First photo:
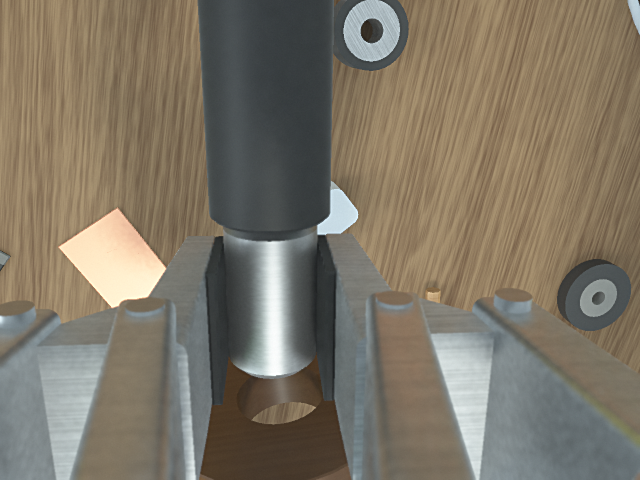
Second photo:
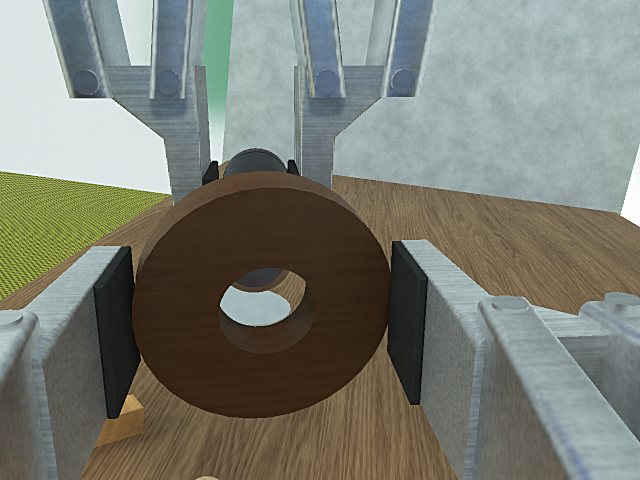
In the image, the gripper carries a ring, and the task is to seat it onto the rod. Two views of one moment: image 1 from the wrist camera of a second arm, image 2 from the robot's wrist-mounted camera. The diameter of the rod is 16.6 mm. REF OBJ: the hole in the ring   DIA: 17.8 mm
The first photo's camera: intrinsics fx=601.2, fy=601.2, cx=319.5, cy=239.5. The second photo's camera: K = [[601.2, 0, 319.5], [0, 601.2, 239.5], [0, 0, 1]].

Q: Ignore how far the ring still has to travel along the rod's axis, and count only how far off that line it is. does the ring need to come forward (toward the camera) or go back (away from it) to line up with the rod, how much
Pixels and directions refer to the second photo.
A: forward, 2.3 mm
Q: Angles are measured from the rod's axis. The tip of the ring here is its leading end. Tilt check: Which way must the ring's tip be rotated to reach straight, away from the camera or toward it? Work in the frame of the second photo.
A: The tip must be rotated 4° away from the camera.
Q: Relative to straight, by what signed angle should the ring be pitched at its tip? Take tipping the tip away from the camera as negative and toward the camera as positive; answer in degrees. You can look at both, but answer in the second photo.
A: -4°
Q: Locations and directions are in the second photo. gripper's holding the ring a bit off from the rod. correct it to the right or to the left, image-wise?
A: to the left
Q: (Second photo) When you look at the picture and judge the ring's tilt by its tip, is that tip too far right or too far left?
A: The tip is too far left.
